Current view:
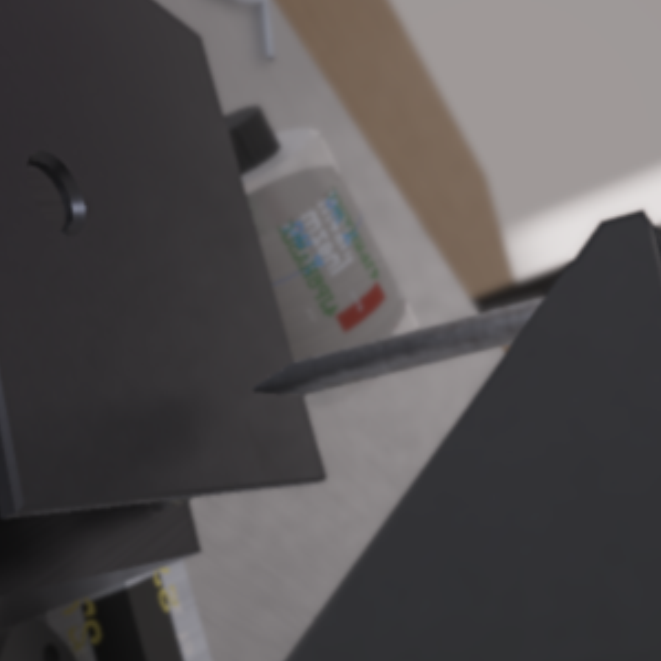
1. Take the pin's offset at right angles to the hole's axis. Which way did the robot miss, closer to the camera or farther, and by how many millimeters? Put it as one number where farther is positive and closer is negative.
+16.6 mm
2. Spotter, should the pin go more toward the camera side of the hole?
Yes
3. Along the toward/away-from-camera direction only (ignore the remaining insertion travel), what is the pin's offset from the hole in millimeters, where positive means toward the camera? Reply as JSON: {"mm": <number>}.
{"mm": -16.6}
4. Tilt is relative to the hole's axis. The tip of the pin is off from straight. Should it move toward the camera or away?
toward
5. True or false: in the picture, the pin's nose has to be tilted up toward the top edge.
False
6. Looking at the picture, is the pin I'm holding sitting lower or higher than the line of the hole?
lower
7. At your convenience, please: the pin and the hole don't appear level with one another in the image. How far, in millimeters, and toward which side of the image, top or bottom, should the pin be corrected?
Toward the top, 23.6 mm
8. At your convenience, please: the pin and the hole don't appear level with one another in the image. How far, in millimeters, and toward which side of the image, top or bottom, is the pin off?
Toward the bottom, 23.6 mm
